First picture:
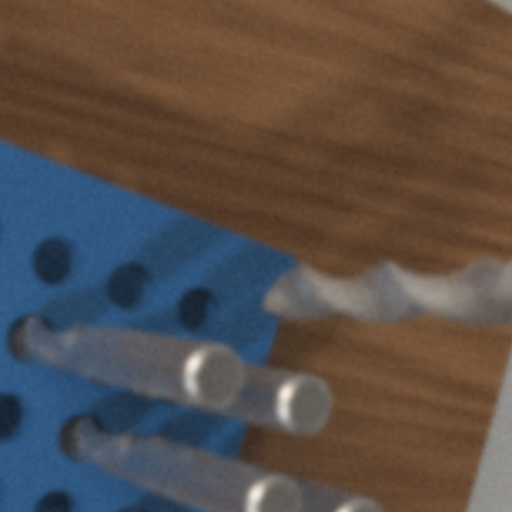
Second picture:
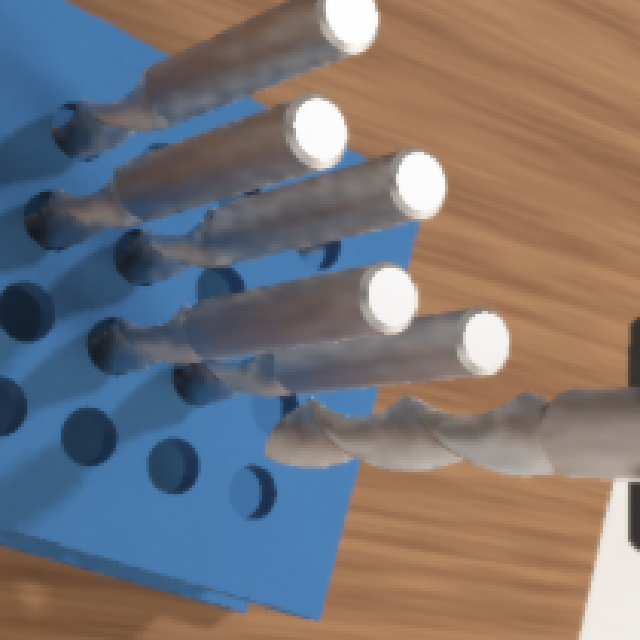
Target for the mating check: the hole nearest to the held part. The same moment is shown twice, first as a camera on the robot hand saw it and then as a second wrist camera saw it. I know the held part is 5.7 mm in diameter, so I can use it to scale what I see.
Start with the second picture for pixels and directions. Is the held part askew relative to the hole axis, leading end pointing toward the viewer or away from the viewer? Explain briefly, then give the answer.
If it were straight, the held part would be seen about 31° from end-on
It's seen about 29° from end-on
Its rear end leans 31 - 29 = 2° toward the viewer, so its leading end points away from the viewer
=> Away
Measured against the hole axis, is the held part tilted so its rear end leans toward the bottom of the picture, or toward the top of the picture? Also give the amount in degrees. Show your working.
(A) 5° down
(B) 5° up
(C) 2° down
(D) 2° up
Leading end at (288, 432)
30 mm back along its center line: (509, 433)
If it were straight, that would be at (520, 417)
The difference has a component of 15.6 px toward the bottom of the picture
At about 14.85 px/mm, that's 15.6 / 14.85 = 1.1 mm
Its rear end leans asin(1.1 / 30) = 2° that way, so its leading end points toward the top of the picture
=> C
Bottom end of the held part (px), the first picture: (283, 291)
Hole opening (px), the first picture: (130, 286)
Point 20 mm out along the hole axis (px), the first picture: (200, 293)
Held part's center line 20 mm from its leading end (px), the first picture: (399, 291)
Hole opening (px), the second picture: (89, 437)
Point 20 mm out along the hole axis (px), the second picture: (182, 429)
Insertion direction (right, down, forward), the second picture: [-0.65, 0.01, 0.76]
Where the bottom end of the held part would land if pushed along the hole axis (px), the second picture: (88, 446)
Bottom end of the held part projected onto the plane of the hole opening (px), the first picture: (131, 279)
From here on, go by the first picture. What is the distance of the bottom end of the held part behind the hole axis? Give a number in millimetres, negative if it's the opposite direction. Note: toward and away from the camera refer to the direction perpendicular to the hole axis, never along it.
0.0
